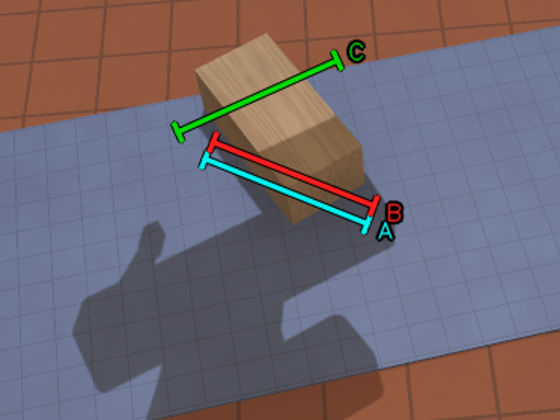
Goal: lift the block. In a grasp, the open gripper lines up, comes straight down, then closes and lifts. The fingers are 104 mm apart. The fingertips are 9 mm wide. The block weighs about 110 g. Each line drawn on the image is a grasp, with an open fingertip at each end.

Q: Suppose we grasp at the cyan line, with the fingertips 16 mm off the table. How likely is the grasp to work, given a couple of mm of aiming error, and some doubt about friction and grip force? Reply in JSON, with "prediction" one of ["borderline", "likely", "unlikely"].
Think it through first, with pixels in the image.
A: Open fingertips: (205, 158) and (367, 223)
Way in: clear.
The fingers overlap it by 21 mm from their tips.
They meet a corner or a slope.
That's too steep for friction to hold.
Answer: {"prediction": "unlikely"}
